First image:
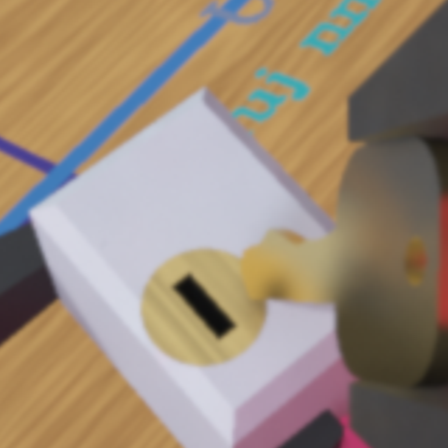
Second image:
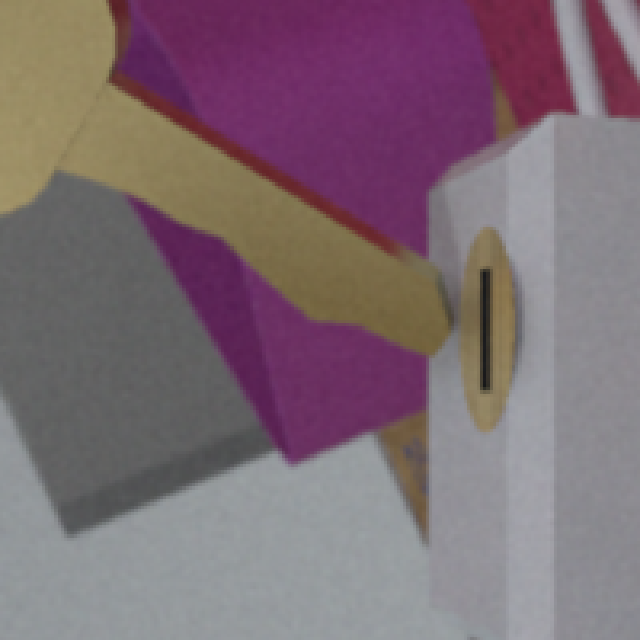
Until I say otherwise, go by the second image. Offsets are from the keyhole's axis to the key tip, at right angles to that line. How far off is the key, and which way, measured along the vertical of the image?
0.6 mm toward the bottom

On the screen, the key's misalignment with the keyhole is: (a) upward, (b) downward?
(b) downward

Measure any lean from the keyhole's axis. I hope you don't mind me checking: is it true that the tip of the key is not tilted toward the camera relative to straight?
No

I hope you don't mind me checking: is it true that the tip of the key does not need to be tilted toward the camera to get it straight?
Yes

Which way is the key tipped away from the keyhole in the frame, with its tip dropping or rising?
dropping

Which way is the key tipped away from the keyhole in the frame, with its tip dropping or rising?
dropping

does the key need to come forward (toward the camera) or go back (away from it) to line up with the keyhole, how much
forward, 7.0 mm
